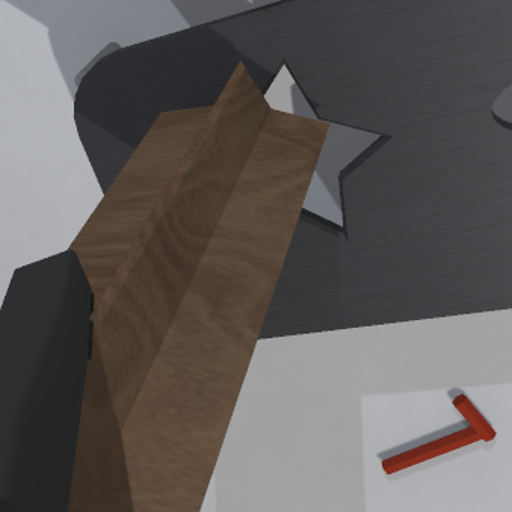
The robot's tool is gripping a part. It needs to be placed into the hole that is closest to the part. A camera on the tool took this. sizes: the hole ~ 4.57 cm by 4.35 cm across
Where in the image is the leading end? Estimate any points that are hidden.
(244, 140)
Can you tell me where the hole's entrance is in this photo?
(284, 159)
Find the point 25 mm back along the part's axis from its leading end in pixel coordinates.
(219, 193)
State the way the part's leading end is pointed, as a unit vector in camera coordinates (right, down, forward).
[0.36, -0.45, 0.82]
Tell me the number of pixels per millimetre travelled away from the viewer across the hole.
3.7
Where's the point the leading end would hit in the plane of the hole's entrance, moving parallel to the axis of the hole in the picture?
(247, 134)
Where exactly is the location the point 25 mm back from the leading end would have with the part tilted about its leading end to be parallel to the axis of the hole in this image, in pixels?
(220, 188)
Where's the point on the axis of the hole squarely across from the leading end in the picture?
(281, 165)
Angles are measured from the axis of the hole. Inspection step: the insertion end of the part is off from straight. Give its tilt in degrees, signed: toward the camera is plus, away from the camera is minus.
3°
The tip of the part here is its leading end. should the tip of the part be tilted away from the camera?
yes
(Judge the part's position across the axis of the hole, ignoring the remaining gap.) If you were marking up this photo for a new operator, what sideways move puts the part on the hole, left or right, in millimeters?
Right, 10 mm
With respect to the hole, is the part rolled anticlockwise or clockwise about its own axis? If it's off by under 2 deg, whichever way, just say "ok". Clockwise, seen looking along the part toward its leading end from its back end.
ok
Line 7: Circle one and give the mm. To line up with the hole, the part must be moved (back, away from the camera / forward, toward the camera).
Back, away from the camera, 2 mm
